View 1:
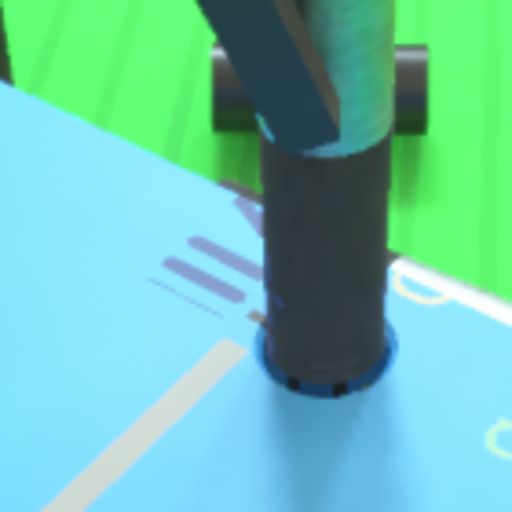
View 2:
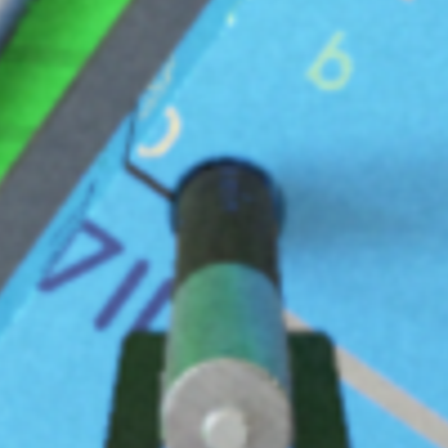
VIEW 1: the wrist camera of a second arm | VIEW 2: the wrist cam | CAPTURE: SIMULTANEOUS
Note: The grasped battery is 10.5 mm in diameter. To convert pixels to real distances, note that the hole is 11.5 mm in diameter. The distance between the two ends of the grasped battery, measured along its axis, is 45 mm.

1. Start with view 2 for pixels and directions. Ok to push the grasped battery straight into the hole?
Yes. It's lined up and straight, so guide it straight in.
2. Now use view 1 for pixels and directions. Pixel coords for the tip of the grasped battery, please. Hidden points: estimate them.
(325, 343)
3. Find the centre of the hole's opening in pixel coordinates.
(325, 345)
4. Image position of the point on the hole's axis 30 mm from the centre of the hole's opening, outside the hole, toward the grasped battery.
(326, 70)
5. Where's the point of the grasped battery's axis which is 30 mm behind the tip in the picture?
(325, 68)
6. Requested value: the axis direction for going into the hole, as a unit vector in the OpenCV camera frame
[0.01, 0.73, 0.68]
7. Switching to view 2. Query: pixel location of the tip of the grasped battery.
(226, 212)
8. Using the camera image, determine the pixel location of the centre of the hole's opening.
(226, 211)
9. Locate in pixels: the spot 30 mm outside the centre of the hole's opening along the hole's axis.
(227, 341)
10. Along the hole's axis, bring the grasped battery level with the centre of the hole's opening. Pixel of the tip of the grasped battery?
(226, 212)
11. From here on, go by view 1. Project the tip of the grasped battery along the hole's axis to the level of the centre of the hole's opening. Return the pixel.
(325, 344)
